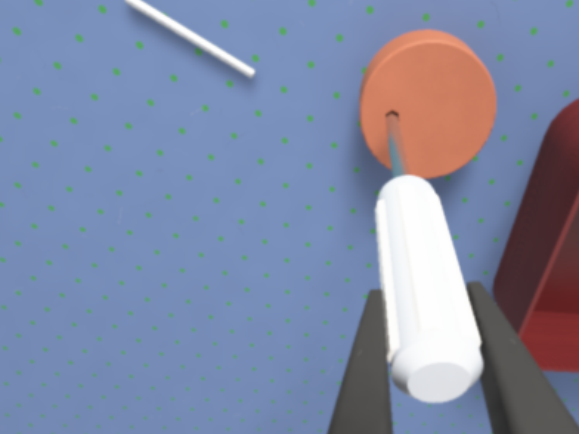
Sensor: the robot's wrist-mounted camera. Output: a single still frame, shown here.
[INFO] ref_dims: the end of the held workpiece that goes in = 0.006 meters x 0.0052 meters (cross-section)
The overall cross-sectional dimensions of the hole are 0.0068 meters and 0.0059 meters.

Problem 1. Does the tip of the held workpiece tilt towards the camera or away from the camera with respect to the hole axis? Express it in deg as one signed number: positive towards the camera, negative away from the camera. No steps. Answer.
0
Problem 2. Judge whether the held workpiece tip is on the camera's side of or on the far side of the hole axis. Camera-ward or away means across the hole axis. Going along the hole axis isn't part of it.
camera's side
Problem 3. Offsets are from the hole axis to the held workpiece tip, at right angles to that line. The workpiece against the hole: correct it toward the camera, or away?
away
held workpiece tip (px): [391, 120]
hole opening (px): [392, 117]
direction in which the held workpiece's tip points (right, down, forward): [-0.06, -0.63, 0.78]
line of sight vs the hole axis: 19°
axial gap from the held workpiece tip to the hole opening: 7 mm
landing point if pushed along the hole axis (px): [390, 114]
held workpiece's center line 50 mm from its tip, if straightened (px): [400, 170]
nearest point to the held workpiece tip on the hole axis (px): [393, 123]
